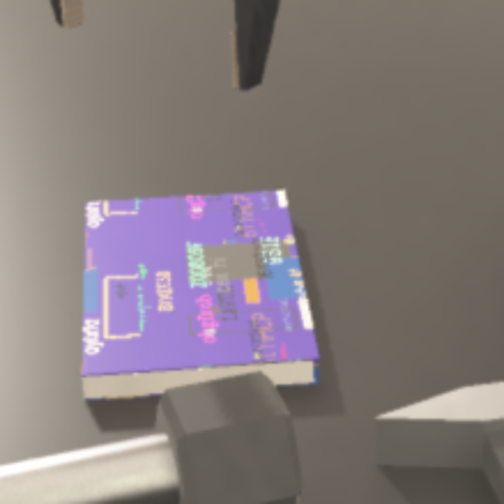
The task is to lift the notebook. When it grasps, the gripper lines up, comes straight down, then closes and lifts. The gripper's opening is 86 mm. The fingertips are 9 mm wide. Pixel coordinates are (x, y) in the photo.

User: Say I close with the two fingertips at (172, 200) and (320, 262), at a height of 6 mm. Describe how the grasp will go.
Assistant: It slips out as the fingers close.
